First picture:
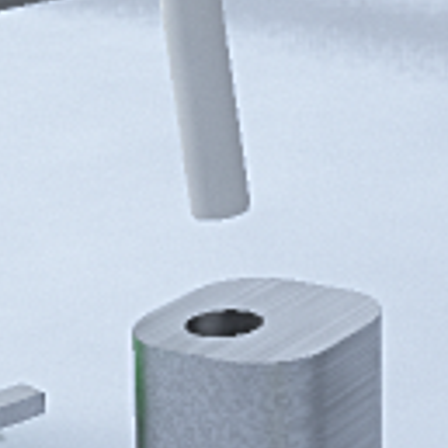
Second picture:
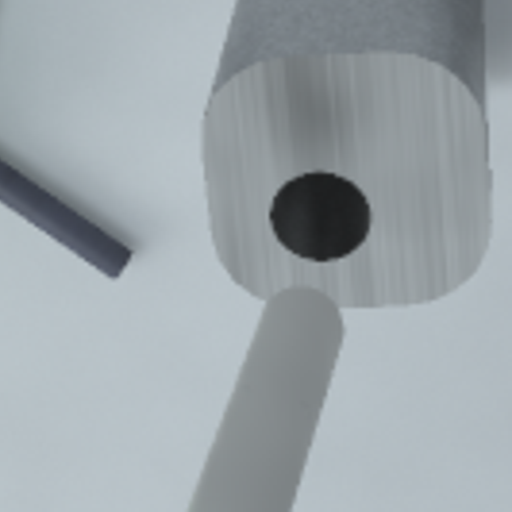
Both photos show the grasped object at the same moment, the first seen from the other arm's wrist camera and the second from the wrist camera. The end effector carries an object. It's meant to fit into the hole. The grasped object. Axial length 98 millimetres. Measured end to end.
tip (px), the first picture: (221, 213)
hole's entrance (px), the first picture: (224, 323)
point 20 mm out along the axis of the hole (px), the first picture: (221, 196)
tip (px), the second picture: (304, 319)
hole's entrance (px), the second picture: (320, 216)
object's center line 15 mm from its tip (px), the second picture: (267, 427)
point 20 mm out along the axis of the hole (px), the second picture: (304, 338)
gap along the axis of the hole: 17.3 mm
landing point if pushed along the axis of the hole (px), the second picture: (318, 216)
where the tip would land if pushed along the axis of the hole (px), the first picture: (223, 322)
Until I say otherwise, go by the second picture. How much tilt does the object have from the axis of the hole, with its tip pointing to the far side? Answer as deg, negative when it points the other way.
-2
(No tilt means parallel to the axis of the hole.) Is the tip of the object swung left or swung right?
It's swung right.
